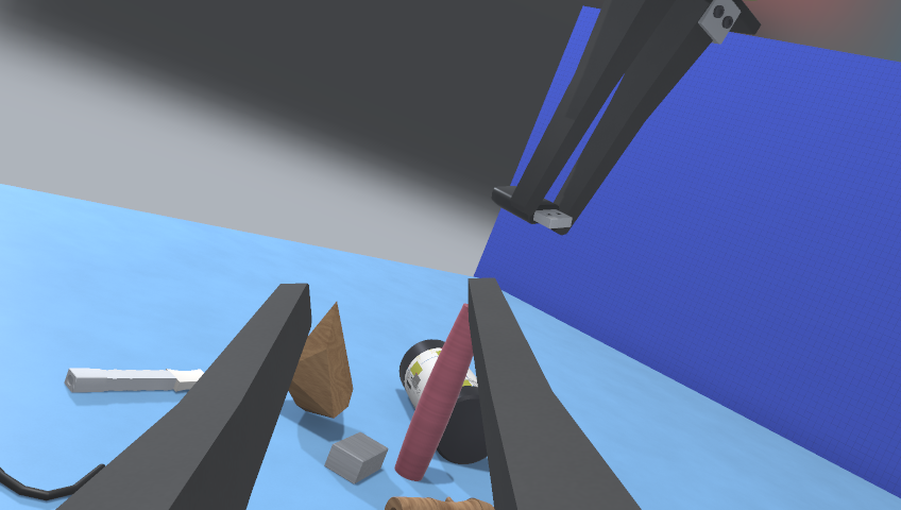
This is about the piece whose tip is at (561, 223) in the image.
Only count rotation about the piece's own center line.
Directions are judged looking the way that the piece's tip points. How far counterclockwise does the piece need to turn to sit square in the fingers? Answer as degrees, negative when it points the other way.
28
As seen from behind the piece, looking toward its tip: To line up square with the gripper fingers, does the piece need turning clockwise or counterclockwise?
Counterclockwise
